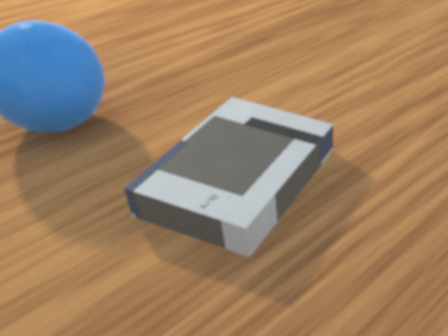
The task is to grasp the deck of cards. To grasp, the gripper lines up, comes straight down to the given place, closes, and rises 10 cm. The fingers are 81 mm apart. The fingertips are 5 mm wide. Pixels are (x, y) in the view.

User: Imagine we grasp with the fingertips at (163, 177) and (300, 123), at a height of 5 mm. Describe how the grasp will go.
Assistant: A finger hits the deck of cards on the way in.
